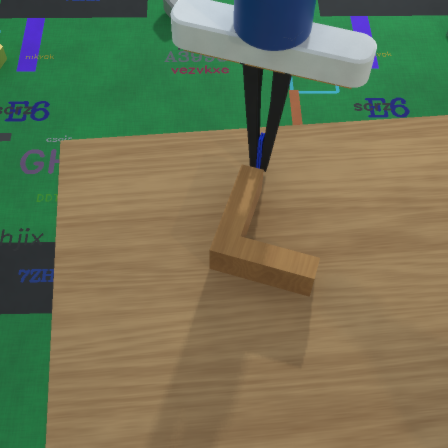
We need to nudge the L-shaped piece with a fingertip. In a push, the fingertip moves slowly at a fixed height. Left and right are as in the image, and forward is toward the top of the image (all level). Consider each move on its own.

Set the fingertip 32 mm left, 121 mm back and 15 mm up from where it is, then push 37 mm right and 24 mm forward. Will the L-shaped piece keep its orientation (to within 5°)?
No

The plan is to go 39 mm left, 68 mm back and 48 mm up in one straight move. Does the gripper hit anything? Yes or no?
Yes

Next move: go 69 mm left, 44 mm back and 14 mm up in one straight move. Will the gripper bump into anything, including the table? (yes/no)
yes

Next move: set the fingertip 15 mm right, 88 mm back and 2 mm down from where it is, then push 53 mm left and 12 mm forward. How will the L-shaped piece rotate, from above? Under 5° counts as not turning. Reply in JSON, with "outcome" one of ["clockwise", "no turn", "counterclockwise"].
{"outcome": "no turn"}

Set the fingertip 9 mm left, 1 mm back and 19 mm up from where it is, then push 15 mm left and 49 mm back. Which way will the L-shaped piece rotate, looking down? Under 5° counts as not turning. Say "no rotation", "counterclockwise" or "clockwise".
counterclockwise

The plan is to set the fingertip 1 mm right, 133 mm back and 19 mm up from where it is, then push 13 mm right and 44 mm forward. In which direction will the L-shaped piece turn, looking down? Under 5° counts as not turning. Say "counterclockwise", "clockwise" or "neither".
counterclockwise

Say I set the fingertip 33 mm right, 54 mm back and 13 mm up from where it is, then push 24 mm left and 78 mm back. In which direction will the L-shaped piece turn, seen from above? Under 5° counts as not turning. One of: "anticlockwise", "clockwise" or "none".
clockwise

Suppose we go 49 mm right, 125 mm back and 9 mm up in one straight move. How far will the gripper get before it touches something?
About 22 mm

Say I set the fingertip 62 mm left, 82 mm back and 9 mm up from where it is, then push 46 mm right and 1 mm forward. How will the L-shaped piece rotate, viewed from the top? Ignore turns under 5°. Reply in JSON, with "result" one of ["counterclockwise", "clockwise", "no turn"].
{"result": "no turn"}
